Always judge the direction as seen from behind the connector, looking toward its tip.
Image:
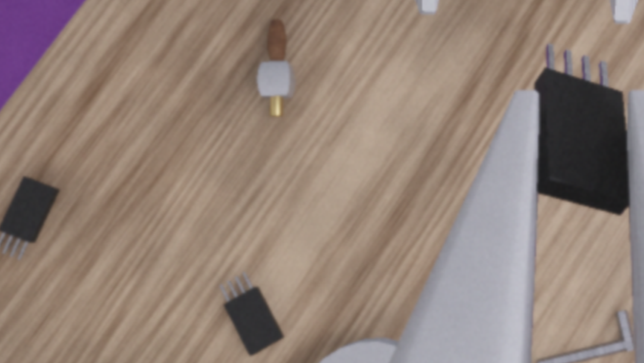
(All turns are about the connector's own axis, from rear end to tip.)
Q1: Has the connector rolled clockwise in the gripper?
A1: Yes
